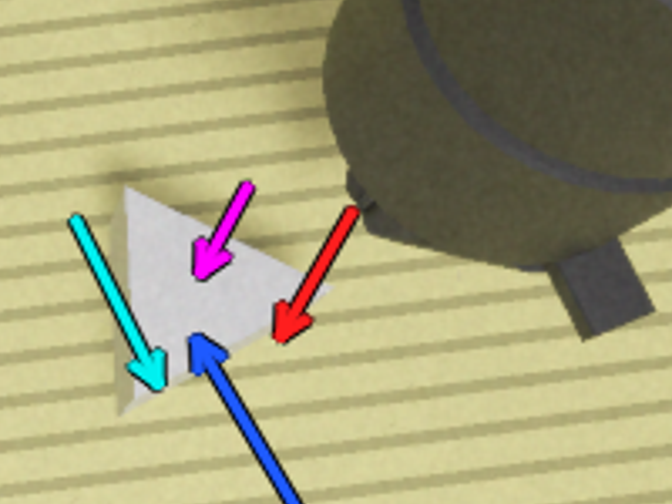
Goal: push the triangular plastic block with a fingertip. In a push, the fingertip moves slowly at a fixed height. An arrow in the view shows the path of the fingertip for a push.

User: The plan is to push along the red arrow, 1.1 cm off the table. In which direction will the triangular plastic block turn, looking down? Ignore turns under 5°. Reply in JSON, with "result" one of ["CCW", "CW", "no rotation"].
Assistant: {"result": "CW"}

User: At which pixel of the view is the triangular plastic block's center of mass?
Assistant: (185, 305)

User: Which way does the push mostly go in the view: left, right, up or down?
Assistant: down

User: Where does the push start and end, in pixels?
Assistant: From (352, 211) to (281, 336)
